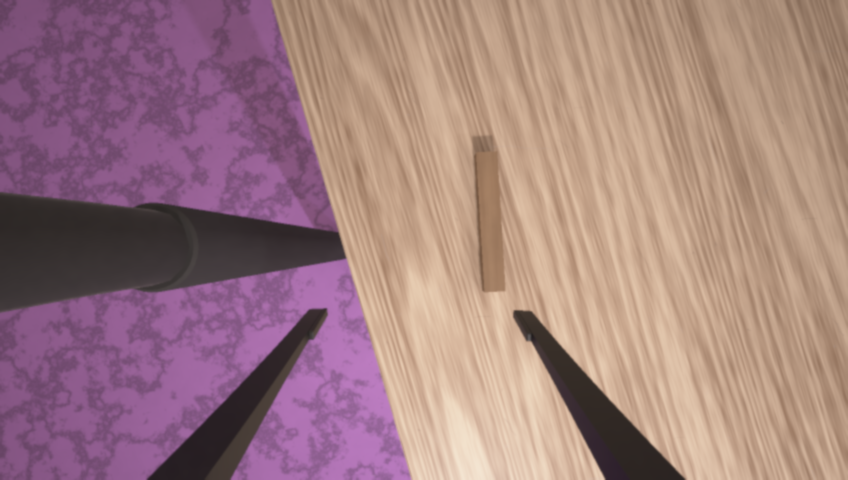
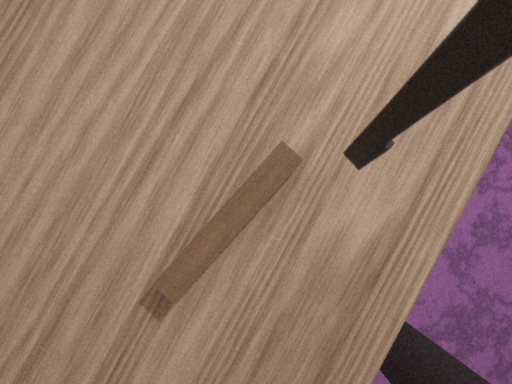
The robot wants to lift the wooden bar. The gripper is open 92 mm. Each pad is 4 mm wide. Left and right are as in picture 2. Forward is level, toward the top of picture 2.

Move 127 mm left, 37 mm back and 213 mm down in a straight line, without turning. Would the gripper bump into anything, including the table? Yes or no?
Yes
